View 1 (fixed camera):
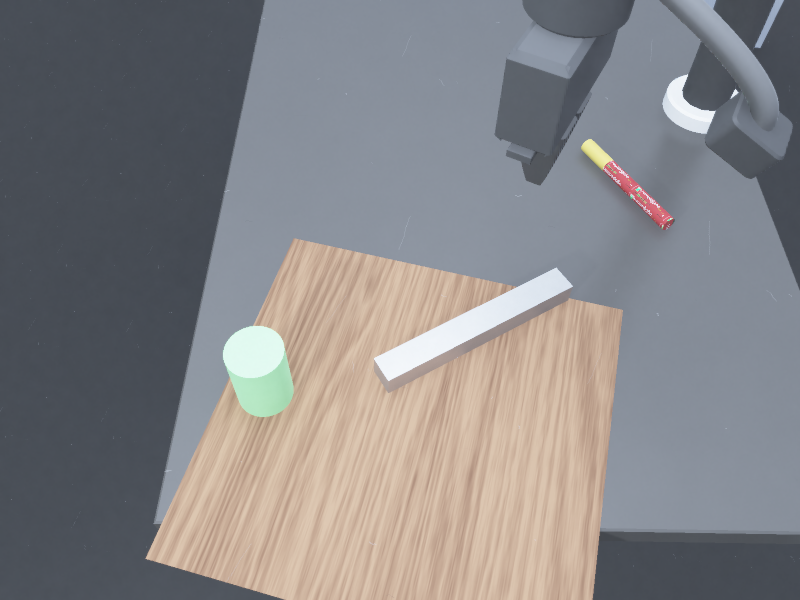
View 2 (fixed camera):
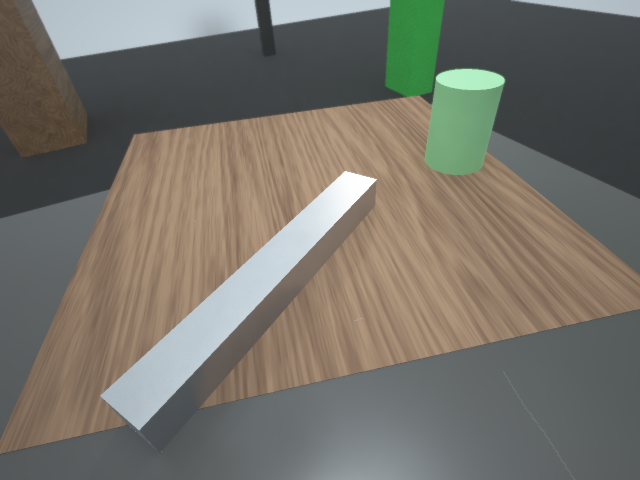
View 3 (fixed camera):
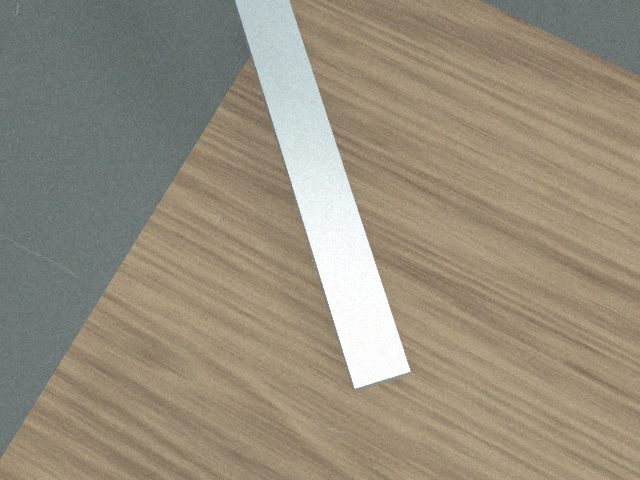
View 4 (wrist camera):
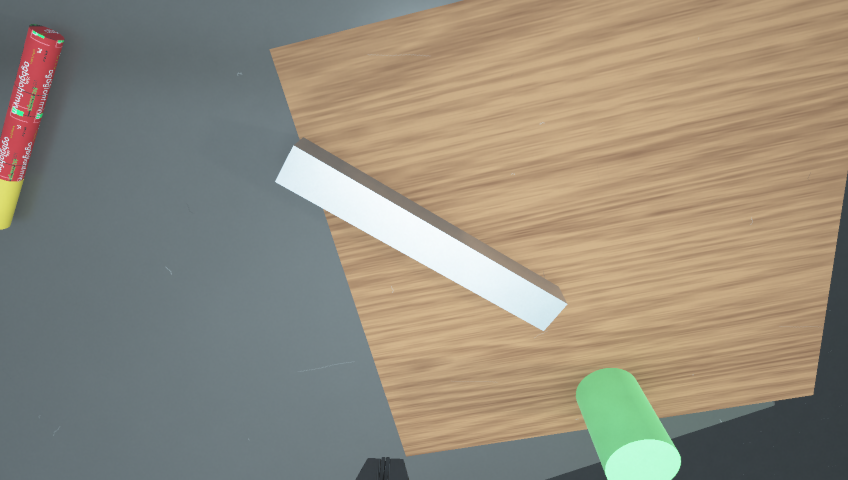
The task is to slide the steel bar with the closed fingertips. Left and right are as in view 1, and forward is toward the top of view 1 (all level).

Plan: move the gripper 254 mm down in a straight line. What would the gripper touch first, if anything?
The steel bar
